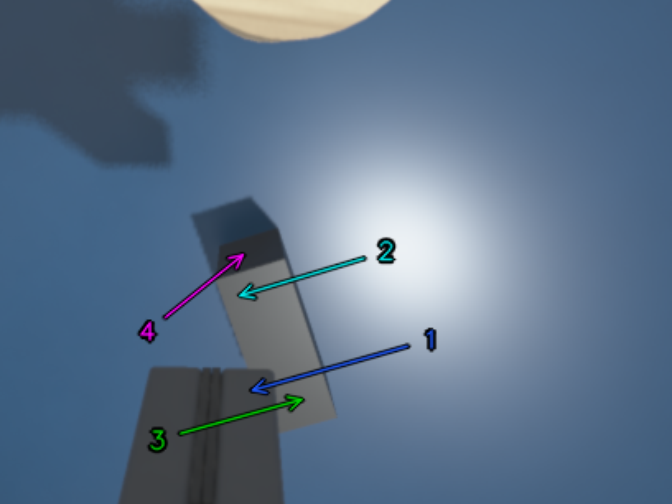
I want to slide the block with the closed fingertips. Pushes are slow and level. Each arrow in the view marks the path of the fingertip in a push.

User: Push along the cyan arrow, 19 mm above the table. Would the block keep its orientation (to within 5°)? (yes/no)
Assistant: no
